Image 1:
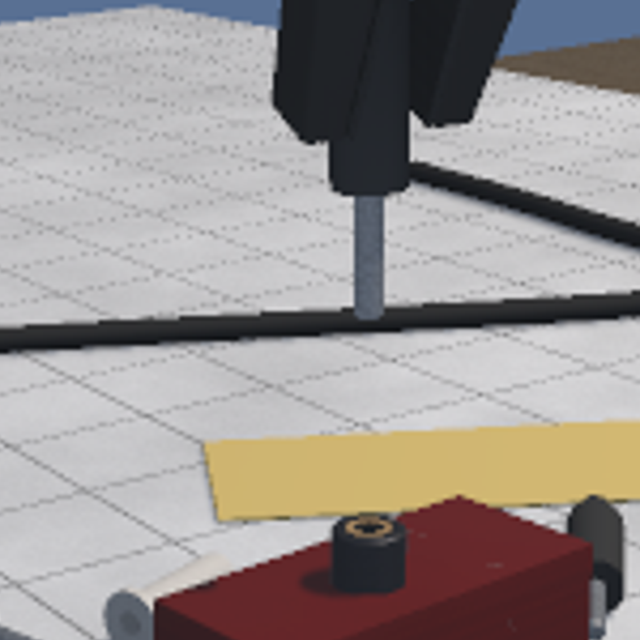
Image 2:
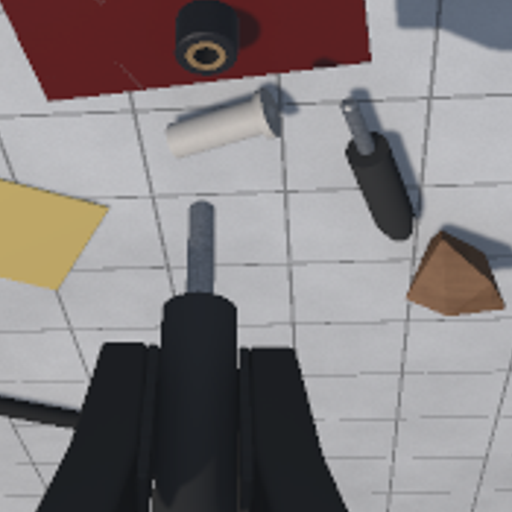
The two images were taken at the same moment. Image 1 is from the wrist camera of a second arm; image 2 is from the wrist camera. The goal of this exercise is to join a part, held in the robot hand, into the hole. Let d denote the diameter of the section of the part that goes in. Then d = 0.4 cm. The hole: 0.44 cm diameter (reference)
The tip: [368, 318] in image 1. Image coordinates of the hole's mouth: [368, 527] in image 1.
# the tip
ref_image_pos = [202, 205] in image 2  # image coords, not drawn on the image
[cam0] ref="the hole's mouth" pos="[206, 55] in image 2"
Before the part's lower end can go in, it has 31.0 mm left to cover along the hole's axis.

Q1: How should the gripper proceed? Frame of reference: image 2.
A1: It's lined up and straight, so push it straight in.
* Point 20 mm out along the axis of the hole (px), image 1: [369, 394]
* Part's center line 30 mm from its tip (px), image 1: [369, 98]
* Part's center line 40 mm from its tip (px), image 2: [195, 464]
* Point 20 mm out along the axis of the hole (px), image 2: [203, 148]
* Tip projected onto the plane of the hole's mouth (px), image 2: [206, 56]
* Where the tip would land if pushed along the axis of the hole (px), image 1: [368, 527]
